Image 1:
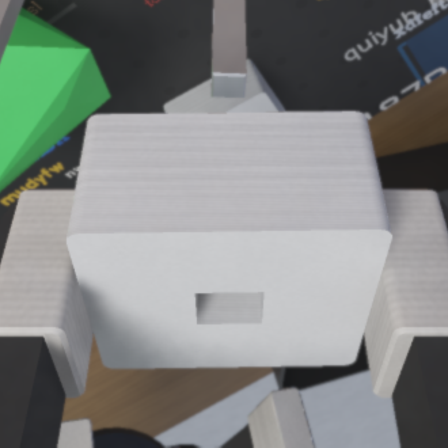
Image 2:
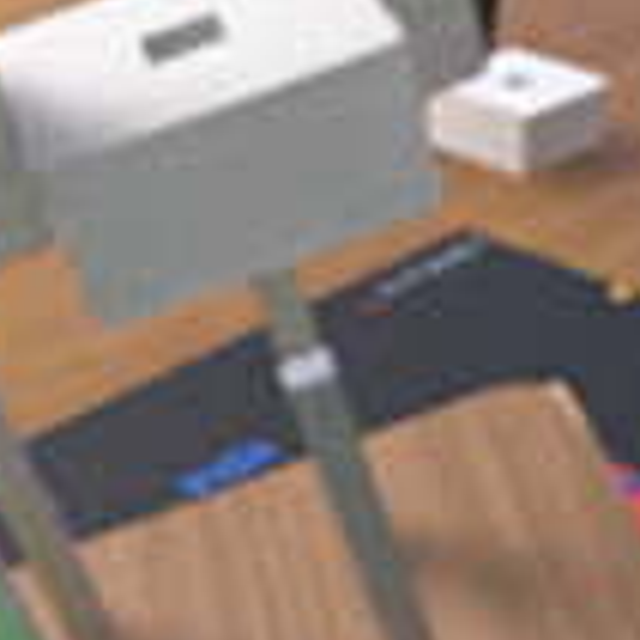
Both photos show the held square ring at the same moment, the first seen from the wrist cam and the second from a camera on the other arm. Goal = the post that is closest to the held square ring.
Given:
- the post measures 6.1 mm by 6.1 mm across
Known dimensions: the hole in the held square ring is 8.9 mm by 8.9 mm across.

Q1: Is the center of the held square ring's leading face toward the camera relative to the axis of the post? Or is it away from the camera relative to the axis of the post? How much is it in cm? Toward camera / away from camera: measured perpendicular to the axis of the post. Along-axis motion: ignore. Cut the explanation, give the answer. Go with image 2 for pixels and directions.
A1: 0.02 cm away
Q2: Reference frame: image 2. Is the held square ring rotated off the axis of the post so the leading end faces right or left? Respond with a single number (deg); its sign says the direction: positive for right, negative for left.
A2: -1.0
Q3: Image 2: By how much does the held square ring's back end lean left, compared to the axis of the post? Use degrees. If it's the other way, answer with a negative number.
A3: -1.0
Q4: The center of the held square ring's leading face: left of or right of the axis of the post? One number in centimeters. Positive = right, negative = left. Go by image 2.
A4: -0.02
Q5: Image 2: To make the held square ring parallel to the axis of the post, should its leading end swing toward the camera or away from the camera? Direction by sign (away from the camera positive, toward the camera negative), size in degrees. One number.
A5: -1.6
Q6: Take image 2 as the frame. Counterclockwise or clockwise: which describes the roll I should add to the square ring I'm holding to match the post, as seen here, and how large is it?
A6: Clockwise, 2.9°.
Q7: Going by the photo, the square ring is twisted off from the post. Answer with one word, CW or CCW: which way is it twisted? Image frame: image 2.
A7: CCW
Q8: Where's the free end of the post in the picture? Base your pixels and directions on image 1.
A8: [228, 87]
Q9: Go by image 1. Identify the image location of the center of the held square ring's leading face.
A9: [227, 193]
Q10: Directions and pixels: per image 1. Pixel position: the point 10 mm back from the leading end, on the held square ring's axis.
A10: [228, 252]
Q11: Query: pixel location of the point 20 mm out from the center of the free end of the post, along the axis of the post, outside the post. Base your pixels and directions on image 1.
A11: [228, 178]
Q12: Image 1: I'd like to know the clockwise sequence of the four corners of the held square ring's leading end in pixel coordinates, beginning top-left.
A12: [86, 112], [368, 109], [337, 255], [117, 258]
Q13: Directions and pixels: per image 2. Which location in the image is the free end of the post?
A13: [306, 369]
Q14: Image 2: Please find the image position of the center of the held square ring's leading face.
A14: [239, 194]
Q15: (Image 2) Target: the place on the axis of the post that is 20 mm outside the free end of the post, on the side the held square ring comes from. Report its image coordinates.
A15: [250, 219]
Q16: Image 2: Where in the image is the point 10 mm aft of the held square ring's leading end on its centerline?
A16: [209, 111]
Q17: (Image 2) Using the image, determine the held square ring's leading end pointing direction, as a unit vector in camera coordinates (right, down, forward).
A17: [0.22, 0.74, 0.64]
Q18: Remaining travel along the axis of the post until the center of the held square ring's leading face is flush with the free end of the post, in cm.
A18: 2.30 cm
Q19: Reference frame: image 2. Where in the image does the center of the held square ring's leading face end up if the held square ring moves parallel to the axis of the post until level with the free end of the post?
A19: [305, 368]
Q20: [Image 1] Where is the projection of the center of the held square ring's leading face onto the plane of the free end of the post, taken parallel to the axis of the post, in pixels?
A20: [227, 86]
